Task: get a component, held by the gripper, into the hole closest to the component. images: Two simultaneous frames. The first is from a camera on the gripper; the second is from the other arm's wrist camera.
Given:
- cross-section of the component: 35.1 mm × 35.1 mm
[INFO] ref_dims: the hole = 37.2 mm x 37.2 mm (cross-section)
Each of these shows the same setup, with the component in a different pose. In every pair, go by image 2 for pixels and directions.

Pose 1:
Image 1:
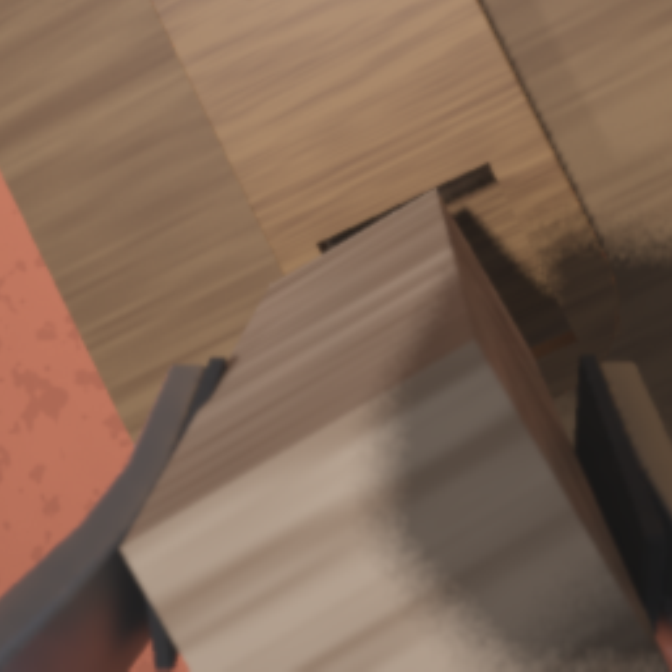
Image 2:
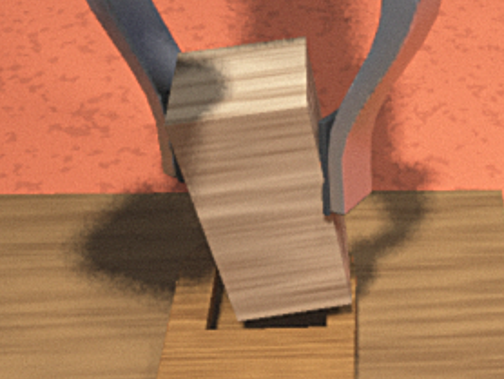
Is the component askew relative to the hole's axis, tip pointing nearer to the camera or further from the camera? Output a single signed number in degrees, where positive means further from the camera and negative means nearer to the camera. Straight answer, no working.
-2

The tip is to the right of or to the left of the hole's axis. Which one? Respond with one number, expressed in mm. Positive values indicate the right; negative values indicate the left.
8

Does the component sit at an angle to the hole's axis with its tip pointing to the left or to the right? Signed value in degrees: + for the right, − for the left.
7

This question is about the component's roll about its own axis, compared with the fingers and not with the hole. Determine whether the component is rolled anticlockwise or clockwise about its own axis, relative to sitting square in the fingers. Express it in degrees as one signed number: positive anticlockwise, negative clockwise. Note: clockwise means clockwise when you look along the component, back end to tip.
30

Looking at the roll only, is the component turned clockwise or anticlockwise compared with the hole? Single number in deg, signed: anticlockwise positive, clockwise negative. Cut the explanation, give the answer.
4
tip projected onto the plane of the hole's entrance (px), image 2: x=296, y=285

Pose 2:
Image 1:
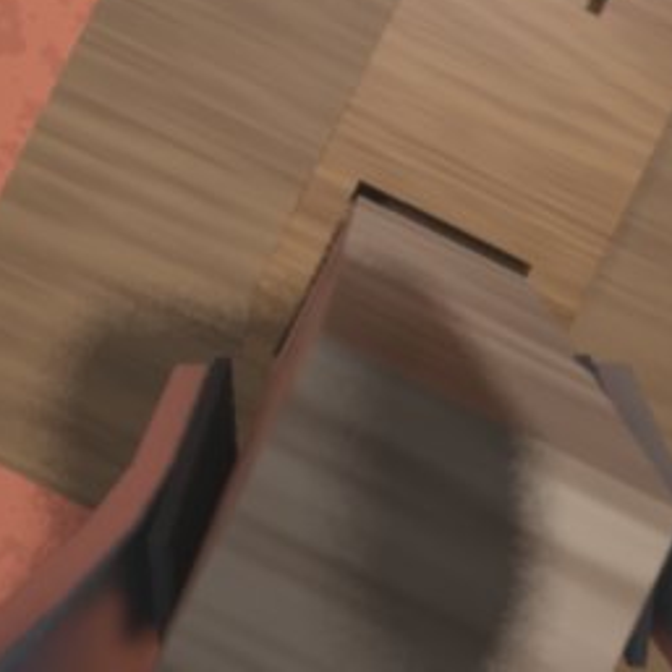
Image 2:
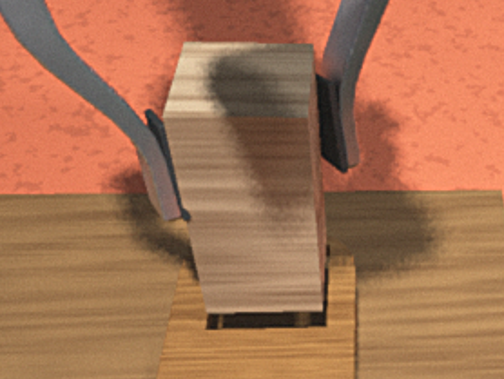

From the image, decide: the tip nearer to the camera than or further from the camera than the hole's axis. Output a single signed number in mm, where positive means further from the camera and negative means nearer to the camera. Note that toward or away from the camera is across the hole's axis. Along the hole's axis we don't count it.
1

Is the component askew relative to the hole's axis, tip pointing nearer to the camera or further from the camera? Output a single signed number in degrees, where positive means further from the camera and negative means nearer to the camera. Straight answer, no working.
0

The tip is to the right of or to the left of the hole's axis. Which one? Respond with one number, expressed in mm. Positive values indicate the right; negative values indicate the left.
0

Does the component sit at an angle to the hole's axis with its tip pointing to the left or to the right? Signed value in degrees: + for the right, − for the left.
0

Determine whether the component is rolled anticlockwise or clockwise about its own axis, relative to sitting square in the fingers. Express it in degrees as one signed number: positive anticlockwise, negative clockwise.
-27

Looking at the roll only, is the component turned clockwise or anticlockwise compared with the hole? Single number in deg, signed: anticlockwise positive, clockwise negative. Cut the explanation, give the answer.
0
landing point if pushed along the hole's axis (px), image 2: x=271, y=283
